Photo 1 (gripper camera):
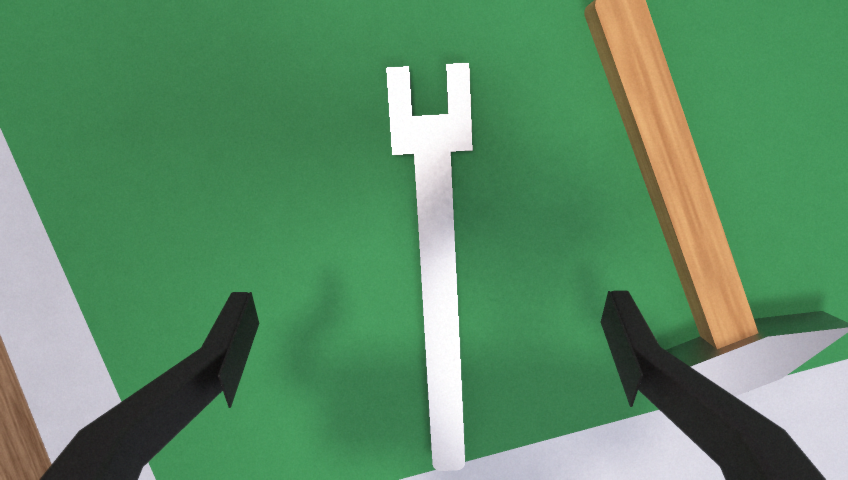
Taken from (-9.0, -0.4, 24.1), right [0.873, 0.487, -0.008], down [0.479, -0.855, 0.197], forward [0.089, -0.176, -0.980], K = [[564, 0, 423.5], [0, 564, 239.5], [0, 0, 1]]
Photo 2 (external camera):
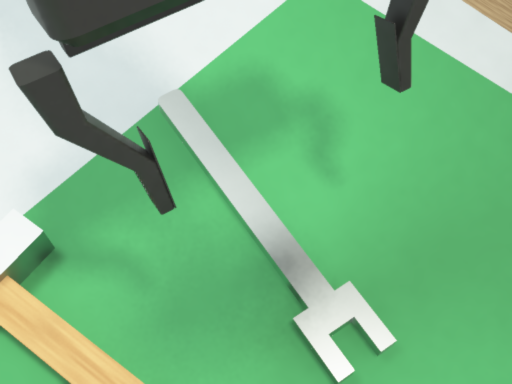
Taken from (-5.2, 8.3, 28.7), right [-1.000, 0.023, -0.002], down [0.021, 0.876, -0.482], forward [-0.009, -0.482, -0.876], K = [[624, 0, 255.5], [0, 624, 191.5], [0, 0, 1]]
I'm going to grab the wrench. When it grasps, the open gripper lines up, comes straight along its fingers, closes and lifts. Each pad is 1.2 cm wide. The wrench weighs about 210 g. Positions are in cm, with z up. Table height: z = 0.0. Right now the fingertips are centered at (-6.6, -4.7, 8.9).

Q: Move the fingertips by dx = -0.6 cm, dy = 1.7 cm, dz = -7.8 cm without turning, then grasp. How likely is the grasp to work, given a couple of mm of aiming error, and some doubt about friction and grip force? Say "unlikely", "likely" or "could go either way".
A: could go either way

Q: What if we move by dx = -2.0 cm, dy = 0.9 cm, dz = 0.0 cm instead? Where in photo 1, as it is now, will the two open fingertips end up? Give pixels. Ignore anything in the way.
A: (204, 245) and (559, 244)

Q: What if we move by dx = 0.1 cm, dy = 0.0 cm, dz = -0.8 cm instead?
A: (265, 300) and (598, 299)

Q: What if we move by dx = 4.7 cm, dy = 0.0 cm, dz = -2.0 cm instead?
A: (403, 355) and (707, 355)

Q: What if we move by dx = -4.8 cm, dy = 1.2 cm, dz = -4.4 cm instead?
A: (185, 173) and (467, 172)
